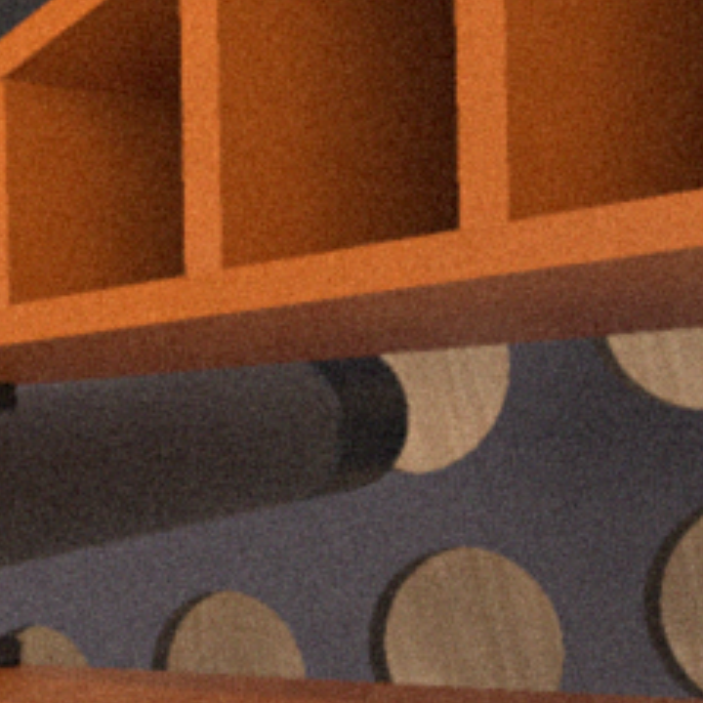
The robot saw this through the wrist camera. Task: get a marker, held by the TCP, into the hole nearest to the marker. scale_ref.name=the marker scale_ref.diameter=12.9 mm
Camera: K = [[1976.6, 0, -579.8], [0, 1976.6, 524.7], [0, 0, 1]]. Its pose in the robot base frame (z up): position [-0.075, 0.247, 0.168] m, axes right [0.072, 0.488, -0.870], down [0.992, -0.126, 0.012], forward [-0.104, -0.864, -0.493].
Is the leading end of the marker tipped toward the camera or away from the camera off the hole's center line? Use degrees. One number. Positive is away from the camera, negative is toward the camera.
1

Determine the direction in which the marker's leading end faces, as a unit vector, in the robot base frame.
[-0.14, 0.00, -0.99]

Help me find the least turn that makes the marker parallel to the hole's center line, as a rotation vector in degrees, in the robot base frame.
[0, -8, 0]

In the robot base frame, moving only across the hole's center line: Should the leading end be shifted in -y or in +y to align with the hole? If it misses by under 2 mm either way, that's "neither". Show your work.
Move down in the image ≈ -3.8 mm, along [0.98, -0.21, 0.00]
Move away from the camera ≈ 4.6 mm, along [-0.21, -0.98, 0.00]
y: -3.8 × -0.21 + 4.6 × -0.98 = -3.7 mm
Answer: -y

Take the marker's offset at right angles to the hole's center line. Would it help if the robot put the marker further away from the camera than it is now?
Yes

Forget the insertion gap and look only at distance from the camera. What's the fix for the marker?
Move it away from the camera.

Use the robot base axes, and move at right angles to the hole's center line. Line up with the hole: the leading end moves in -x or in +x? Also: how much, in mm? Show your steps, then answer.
Move down in the image ≈ -3.8 mm, along [0.98, -0.21, 0.00]
Move away from the camera ≈ 4.6 mm, along [-0.21, -0.98, 0.00]
x: -3.8 × 0.98 + 4.6 × -0.21 = -4.7 mm
Answer: -x, 4.7 mm

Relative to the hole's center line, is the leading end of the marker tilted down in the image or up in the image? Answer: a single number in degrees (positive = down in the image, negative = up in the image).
-8

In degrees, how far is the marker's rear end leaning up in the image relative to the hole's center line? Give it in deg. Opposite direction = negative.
-8
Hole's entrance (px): (411, 373)
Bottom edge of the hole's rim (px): (403, 473)
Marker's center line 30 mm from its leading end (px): (103, 460)
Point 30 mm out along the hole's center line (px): (185, 363)
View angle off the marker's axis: 35°
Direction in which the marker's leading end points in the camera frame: [0.85, -0.15, 0.50]
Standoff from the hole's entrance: 15.4 mm
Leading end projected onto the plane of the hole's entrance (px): (456, 416)
